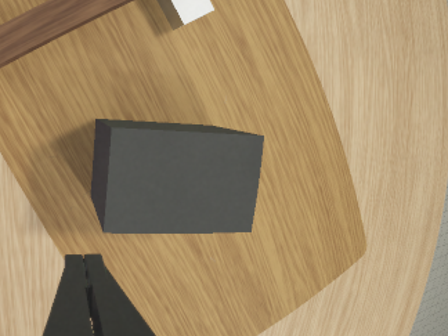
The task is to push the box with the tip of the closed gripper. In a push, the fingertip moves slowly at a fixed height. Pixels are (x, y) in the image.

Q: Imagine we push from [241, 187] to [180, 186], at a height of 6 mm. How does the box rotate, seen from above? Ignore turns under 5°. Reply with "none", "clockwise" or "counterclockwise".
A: clockwise
